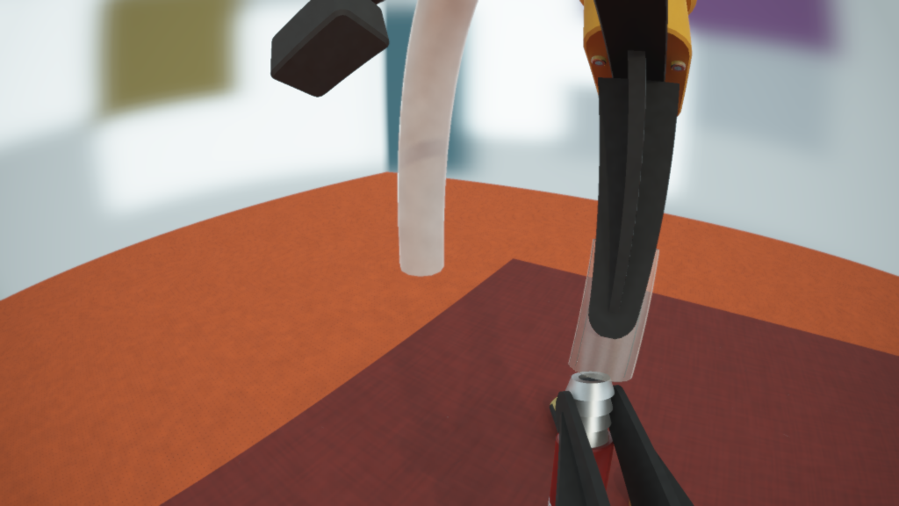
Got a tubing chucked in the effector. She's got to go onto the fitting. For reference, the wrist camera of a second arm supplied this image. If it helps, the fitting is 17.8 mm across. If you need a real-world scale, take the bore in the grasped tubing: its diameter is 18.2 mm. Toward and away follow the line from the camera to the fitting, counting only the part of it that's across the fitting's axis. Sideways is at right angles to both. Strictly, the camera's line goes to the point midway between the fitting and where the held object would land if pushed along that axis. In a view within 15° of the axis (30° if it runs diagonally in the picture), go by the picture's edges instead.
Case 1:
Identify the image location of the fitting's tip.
(590, 377)
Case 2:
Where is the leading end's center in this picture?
(600, 370)
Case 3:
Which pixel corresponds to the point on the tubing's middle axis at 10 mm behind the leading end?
(607, 342)
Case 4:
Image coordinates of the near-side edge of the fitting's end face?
(590, 383)
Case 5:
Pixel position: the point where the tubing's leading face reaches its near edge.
(600, 380)
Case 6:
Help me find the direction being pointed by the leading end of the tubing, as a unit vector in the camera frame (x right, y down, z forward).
[-0.16, 0.99, 0.04]
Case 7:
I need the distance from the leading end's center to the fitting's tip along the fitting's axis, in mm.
2.6 mm
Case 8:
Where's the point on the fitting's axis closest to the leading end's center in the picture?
(591, 370)
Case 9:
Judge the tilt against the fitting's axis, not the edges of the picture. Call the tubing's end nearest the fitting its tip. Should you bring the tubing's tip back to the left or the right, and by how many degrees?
The right, 11°
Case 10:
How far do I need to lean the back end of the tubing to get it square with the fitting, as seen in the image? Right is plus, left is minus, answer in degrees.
-11°
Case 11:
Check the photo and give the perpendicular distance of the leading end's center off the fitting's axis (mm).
3.2 mm
